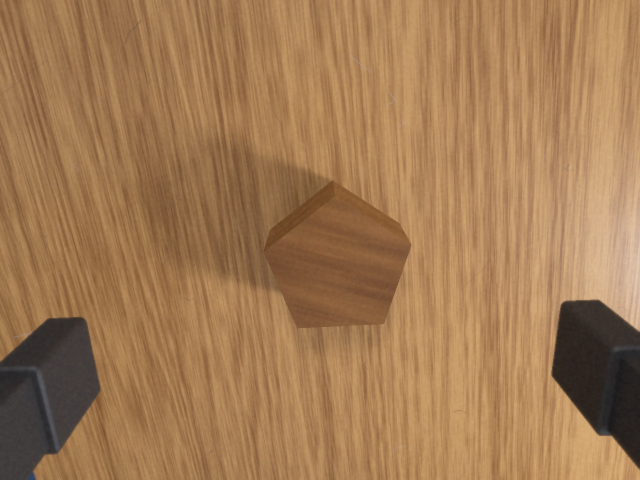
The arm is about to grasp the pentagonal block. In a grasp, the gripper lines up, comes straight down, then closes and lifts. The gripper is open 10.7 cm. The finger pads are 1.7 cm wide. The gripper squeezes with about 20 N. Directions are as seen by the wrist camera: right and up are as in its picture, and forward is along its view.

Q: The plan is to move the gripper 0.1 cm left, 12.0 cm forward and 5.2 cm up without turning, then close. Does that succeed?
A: No.

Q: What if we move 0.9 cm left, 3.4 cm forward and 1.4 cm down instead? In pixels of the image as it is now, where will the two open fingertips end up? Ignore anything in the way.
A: (115, 375) and (469, 363)
